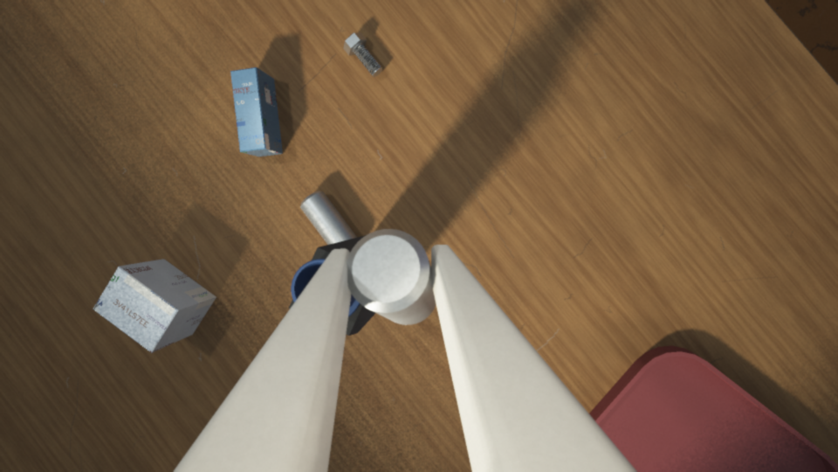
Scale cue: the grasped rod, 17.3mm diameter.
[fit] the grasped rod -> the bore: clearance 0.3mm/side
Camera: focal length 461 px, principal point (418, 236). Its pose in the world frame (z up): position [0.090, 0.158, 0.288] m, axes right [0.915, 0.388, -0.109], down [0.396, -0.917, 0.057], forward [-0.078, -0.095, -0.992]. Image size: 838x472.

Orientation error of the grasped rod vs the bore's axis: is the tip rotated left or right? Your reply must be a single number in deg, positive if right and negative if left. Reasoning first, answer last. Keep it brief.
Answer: Tip at (408, 294)
30 mm back along its center line: (393, 277)
If it were straight, that would be at (403, 289)
The difference has a component of 9.9 px left
At about 4.48 px/mm, that's 9.9 / 4.48 = 2.2 mm
Its back end leans asin(2.2 / 30) = 4° that way, so its tip points right
So: 4
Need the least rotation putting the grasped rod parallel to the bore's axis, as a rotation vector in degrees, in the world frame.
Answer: [3, 6, -1]
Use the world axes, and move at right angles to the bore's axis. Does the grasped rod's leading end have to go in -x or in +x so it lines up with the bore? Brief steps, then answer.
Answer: Move right ≈ -32.0 mm, along [0.92, 0.39, -0.10]
Move down in the image ≈ -3.6 mm, along [0.40, -0.89, 0.22]
x: -32.0 × 0.92 + -3.6 × 0.4 = -30.9 mm
So: -x
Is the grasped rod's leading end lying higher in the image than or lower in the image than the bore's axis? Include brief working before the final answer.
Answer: Tip at (408, 294), bore at (319, 287)
Gap along the axis ≈ 28.6 mm
Pushed straight in, it lands at (411, 297)
Its miss has a component of 10.5 px down in the image
Scale that way ≈ 2.89 px/mm
Offset = 10.5 / 2.89 = 3.6 mm
So: Lower
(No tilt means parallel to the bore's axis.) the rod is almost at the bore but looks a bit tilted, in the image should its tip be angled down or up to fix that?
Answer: its tip should be angled up.
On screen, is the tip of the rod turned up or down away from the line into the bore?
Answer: down
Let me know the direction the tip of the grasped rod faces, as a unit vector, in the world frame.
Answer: [0.10, -0.29, -0.95]
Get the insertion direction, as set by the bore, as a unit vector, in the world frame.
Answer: [0.00, -0.24, -0.97]
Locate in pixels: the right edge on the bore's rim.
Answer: (345, 287)
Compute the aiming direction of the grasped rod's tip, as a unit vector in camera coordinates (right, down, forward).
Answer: [0.09, 0.25, 0.96]
